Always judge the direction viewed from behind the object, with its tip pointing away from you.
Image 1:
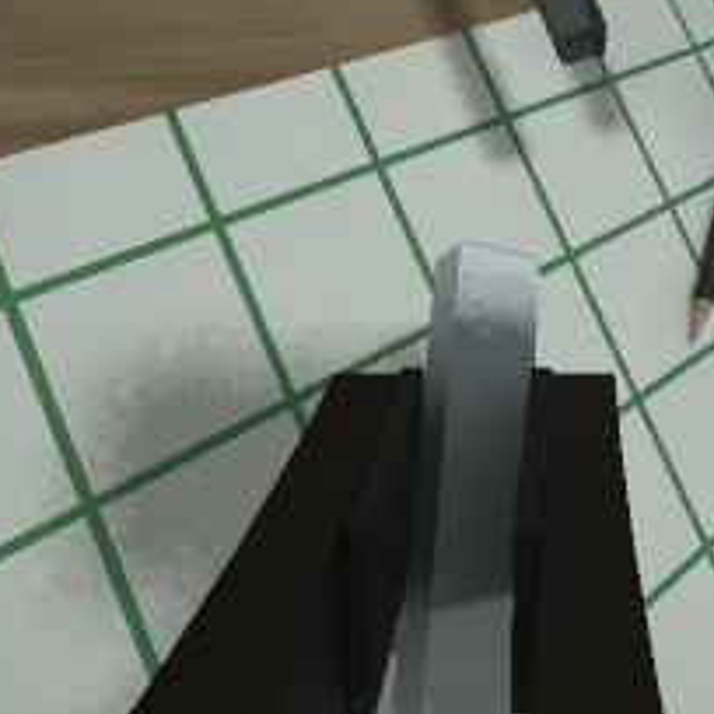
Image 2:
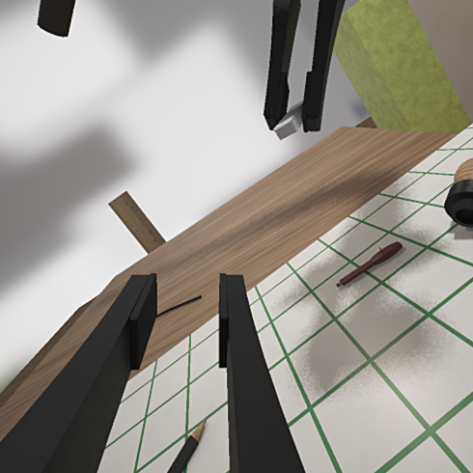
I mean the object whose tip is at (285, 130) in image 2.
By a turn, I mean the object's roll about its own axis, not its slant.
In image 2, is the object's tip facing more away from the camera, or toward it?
Toward

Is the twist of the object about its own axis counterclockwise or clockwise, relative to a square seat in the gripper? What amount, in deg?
31.3 degrees clockwise

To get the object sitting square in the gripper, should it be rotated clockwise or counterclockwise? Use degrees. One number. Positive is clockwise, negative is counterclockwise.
-31.3
